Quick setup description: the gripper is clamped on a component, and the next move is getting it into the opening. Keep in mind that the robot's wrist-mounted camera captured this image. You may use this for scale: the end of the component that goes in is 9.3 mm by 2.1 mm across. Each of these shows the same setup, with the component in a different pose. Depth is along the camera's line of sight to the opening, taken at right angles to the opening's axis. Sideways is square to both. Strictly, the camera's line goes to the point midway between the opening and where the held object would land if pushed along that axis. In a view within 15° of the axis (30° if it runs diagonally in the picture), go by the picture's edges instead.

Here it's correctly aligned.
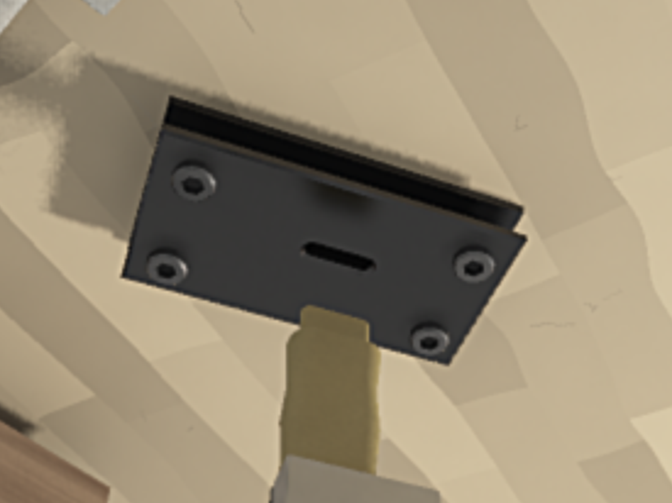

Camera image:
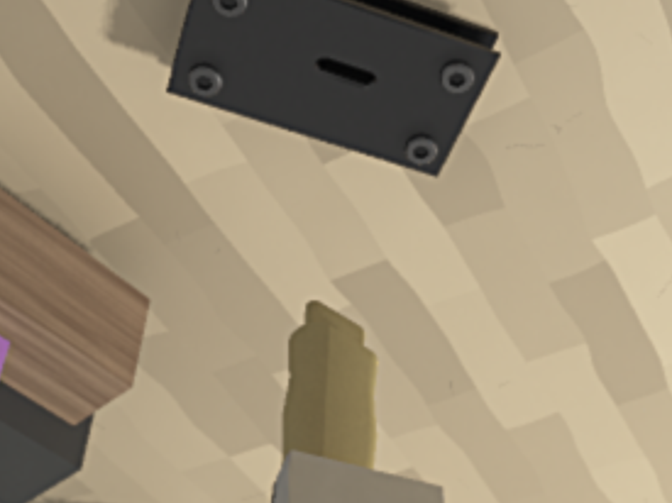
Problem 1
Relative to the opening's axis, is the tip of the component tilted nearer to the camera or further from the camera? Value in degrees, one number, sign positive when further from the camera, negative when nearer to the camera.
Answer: 0

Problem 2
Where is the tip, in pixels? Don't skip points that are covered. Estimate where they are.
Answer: [335, 317]

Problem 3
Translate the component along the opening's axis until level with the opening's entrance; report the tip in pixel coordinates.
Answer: [348, 61]

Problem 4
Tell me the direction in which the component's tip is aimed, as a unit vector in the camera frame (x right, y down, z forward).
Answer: [0.01, -0.75, 0.66]

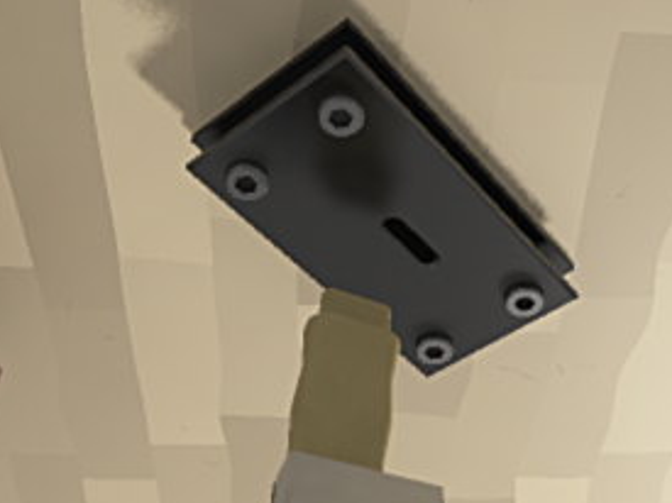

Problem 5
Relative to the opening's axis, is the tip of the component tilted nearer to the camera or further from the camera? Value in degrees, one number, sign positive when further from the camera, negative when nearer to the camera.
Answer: -4

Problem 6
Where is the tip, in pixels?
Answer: [356, 301]

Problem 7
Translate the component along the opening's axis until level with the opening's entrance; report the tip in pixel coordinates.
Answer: [358, 249]

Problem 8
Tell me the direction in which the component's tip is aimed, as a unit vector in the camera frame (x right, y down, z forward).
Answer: [0.09, -0.79, 0.60]

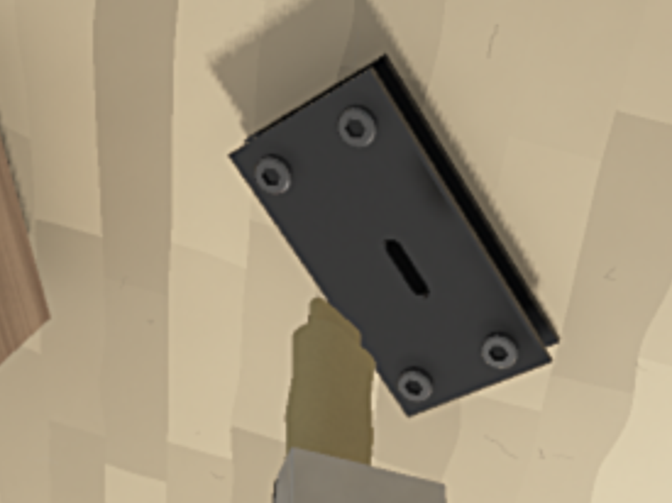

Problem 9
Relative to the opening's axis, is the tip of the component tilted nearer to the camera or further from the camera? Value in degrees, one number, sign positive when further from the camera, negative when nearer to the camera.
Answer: -4

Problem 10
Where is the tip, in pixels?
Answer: [335, 318]

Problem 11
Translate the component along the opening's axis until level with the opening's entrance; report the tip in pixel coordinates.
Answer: [387, 241]

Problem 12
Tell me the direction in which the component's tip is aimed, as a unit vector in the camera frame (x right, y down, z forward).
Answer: [0.01, -0.75, 0.66]

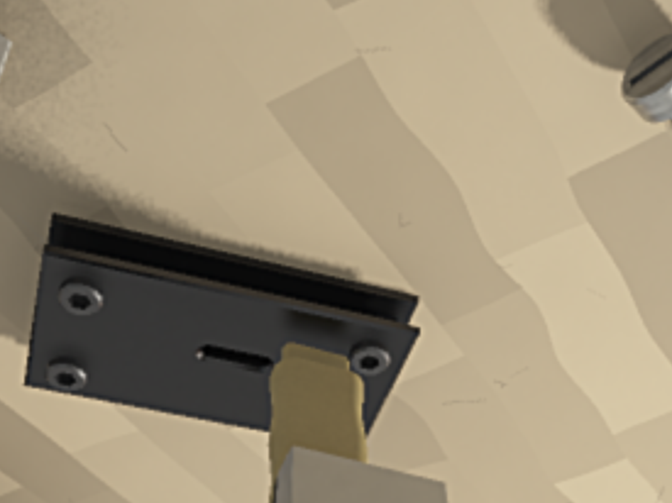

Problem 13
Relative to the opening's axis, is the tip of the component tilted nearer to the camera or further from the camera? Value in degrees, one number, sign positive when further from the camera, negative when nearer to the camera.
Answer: 9

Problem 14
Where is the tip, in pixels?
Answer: [315, 355]

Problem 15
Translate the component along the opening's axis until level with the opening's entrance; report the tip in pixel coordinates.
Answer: [316, 342]

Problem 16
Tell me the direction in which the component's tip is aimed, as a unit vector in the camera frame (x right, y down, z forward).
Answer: [-0.05, -0.64, 0.76]

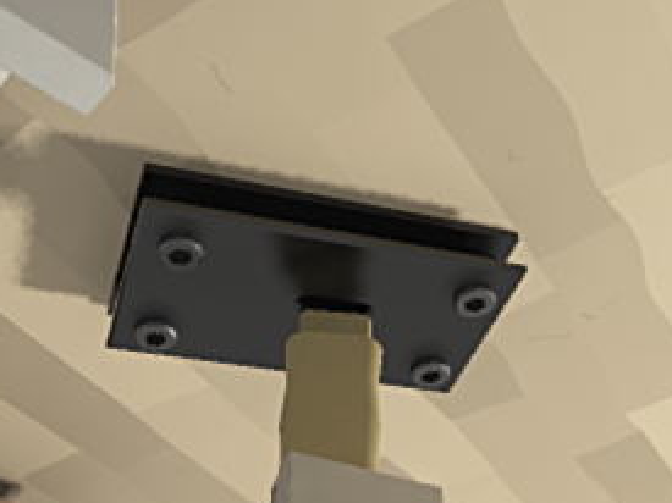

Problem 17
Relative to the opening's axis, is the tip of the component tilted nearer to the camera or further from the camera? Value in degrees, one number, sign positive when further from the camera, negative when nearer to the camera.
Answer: 5

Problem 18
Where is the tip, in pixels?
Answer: [335, 318]

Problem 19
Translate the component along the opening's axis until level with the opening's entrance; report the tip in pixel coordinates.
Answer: [334, 307]

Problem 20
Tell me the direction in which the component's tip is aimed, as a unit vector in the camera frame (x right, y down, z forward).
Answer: [0.01, -0.75, 0.66]
